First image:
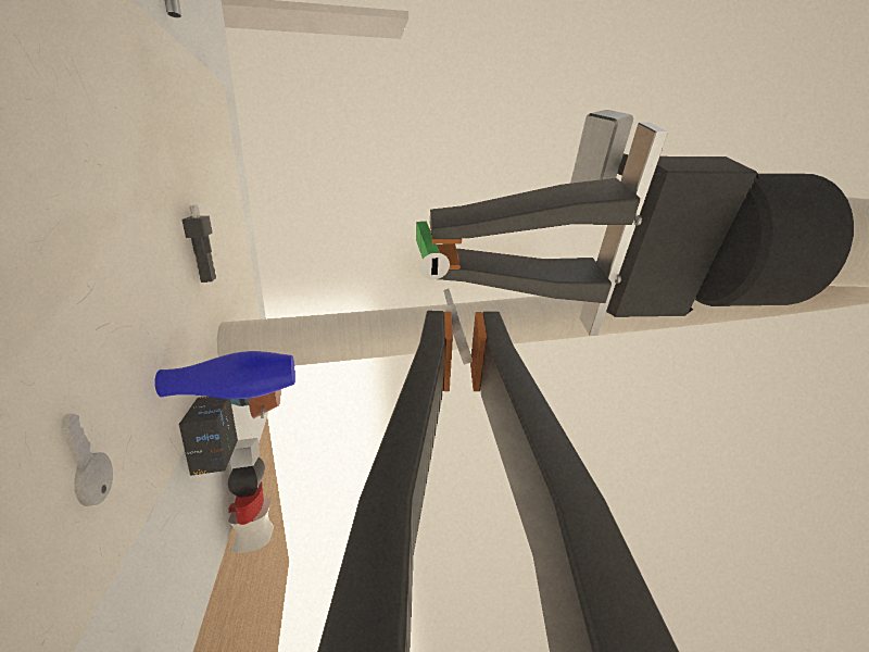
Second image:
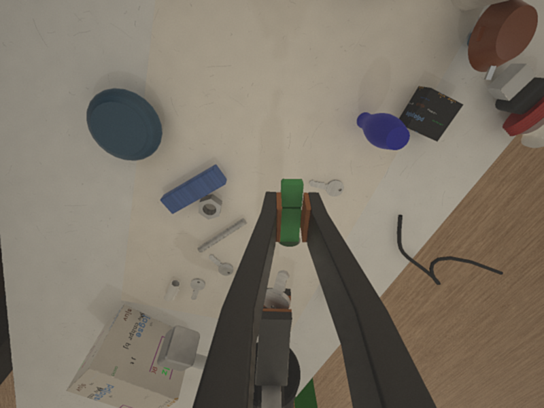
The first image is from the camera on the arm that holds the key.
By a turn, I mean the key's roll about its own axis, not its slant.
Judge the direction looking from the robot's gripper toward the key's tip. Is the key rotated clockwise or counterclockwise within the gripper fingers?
Counterclockwise
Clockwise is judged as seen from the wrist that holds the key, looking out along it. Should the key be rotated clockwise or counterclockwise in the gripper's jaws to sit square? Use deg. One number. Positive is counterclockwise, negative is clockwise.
-19
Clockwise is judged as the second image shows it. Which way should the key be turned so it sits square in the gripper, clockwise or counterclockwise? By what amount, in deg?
19° counterclockwise
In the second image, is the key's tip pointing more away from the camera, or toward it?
Toward
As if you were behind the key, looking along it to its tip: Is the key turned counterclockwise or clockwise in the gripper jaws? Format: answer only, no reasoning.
Counterclockwise
